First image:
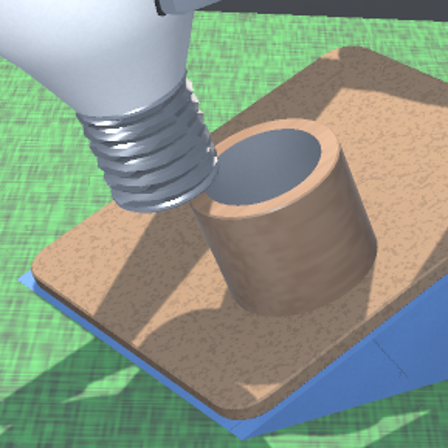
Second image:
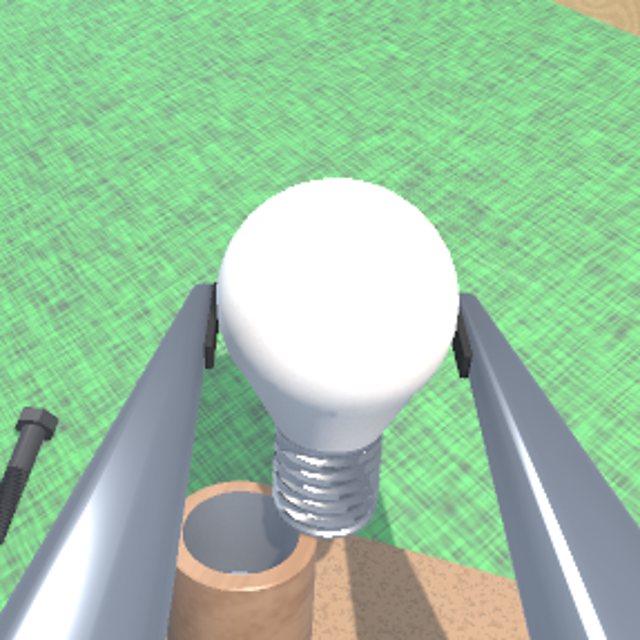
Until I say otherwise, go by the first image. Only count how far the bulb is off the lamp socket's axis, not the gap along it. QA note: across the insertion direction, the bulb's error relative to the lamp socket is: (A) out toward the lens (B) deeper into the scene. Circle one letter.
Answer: B
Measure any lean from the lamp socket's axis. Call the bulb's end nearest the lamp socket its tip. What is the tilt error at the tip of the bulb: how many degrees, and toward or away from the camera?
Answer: 2° toward the camera
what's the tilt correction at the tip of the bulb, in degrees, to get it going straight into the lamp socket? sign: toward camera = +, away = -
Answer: -2°
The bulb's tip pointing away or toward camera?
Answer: toward
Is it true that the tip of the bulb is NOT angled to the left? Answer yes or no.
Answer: no
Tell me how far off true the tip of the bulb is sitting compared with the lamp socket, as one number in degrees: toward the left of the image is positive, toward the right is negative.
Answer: 2°
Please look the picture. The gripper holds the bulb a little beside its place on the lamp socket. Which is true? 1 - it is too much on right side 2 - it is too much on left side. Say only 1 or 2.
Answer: 2
